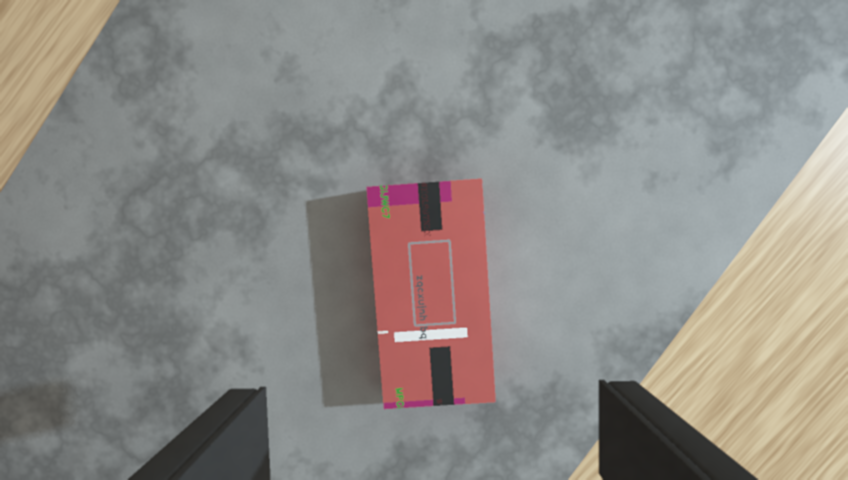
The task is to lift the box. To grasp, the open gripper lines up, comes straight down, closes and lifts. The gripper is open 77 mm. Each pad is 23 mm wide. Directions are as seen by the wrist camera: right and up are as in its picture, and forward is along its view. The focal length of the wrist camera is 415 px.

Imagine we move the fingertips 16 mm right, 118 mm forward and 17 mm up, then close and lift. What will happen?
A finger hits the box on the way in.

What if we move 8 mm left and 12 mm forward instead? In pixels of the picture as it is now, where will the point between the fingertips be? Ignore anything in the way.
(400, 408)

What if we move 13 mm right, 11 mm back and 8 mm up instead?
(495, 414)
